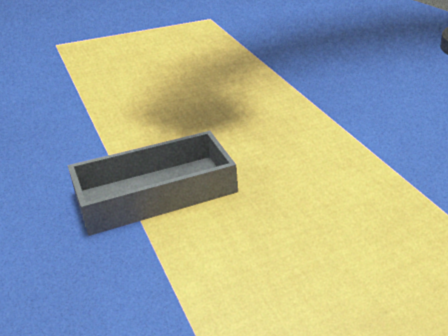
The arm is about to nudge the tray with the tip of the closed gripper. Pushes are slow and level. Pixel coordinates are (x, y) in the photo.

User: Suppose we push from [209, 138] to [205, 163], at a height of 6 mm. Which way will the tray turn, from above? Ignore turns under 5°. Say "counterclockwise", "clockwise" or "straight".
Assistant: clockwise
